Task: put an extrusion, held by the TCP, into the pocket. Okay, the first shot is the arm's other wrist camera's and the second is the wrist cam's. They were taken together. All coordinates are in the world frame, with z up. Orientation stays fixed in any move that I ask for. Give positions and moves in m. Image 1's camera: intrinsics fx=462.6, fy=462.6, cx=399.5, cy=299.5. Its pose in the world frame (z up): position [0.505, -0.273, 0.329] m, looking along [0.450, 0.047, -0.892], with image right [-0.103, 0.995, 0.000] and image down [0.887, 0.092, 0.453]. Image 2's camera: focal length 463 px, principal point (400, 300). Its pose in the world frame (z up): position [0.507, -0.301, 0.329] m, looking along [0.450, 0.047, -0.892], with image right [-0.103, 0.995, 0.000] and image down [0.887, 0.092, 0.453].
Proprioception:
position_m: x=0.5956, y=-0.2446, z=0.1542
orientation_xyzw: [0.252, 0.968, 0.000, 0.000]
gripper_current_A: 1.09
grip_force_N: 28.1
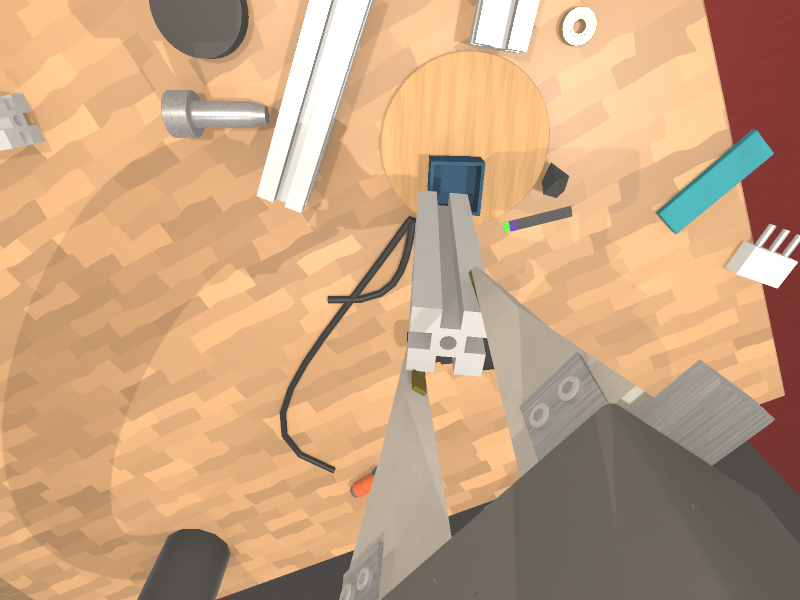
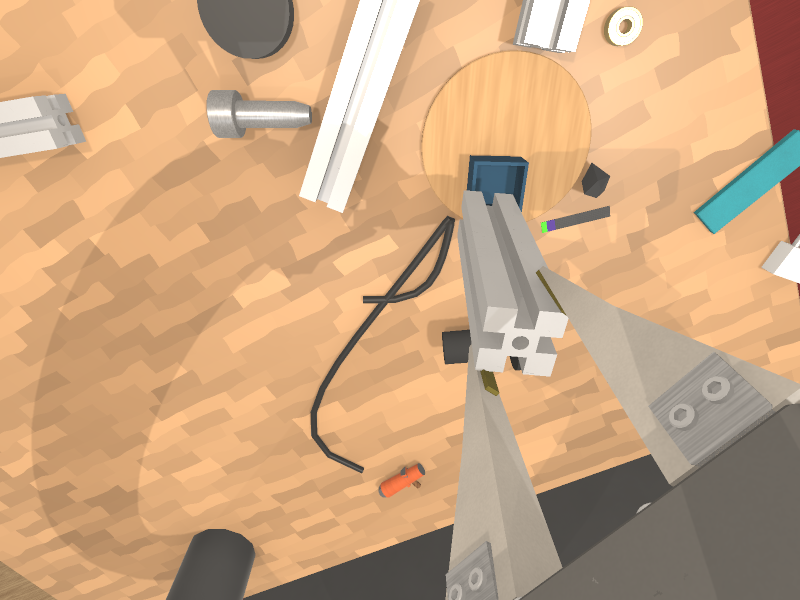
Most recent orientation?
[0.252, 0.968, 0.000, 0.000]
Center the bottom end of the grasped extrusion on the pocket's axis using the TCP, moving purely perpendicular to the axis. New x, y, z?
x=0.5824, y=-0.2346, z=0.1542
